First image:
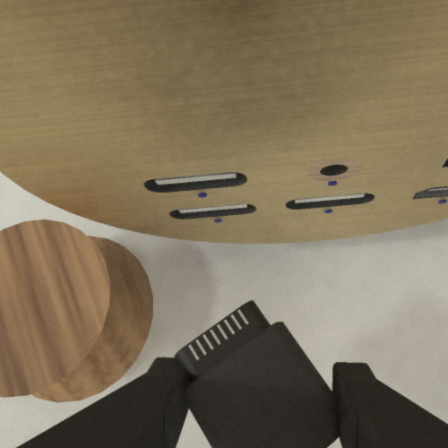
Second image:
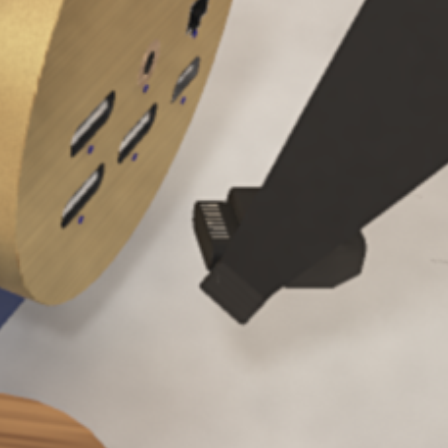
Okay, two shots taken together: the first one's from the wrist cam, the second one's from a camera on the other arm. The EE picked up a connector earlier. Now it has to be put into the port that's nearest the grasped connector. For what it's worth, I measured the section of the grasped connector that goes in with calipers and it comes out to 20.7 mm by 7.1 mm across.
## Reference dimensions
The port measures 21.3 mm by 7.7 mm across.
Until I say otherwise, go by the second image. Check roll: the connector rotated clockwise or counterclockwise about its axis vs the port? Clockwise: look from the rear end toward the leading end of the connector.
clockwise
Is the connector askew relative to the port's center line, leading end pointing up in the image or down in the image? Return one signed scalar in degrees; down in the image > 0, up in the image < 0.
19
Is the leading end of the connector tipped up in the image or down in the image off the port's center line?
down
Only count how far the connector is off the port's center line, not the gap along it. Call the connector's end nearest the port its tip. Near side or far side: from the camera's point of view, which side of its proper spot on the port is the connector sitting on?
Near side
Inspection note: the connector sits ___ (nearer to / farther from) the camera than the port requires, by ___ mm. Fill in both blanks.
Nearer to, 0.6 mm
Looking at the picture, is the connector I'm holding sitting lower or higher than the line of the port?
higher
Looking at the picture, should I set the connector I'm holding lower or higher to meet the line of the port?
lower
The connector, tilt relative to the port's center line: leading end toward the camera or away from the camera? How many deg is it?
26° toward
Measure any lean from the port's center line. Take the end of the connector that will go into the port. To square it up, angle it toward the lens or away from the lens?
Away from the lens
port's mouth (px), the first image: x=213, y=211
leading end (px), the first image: x=214, y=327
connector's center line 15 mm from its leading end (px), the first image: x=253, y=388
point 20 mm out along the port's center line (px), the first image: x=214, y=294
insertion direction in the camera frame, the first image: [-0.06, -0.93, 0.37]
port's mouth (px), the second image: x=83, y=195
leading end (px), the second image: x=201, y=235
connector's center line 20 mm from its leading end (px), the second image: x=296, y=237
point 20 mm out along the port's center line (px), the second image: x=168, y=227
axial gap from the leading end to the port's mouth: 27.4 mm
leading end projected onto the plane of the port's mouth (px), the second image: x=84, y=191
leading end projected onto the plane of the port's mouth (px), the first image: x=212, y=210
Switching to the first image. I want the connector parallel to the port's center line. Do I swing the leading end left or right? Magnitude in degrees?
31° right
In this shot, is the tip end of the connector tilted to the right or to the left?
It's tilted to the left.
